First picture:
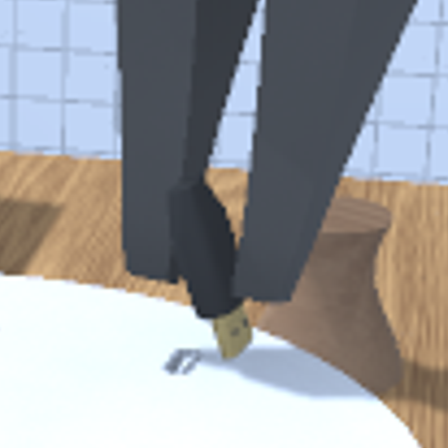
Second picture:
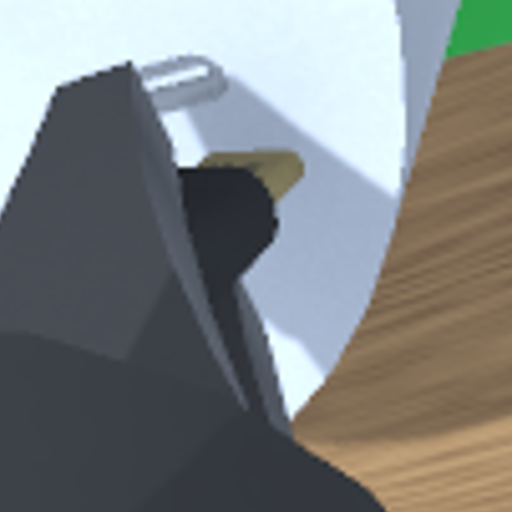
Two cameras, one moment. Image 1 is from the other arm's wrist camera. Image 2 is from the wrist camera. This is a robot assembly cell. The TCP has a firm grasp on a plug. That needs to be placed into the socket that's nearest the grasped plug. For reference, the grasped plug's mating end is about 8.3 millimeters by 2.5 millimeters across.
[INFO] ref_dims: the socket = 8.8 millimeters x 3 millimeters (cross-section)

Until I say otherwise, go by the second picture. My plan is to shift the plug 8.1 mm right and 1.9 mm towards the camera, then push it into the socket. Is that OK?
Not yet. That move goes the wrong way. Tilt the plug's tail end 16° right and 13° away from the camera, pivoting on its tip. Twist it 9° counterclockwise, as seen from its tail end. Shift the plug 8.1 mm left and 1.9 mm towards the camera. Then guide it straight in.
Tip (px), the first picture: [238, 348]
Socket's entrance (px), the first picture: [182, 361]
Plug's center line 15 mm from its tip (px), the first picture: [208, 255]
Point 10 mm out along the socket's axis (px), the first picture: [185, 298]
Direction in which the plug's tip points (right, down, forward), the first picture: [0.30, 0.91, 0.27]
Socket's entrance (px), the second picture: [166, 87]
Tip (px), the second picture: [254, 166]
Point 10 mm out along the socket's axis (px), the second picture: [120, 184]
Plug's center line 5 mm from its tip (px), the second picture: [222, 195]
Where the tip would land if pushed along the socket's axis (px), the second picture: [260, 150]
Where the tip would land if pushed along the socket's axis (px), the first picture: [238, 358]
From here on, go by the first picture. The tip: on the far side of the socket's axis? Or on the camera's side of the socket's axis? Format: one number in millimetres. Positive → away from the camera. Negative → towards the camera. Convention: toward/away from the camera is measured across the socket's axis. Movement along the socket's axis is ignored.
2.0
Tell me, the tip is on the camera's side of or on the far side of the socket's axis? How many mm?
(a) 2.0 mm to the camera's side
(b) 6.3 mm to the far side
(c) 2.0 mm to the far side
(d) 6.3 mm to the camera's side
c
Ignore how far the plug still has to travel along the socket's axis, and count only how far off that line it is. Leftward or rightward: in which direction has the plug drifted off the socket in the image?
Rightward
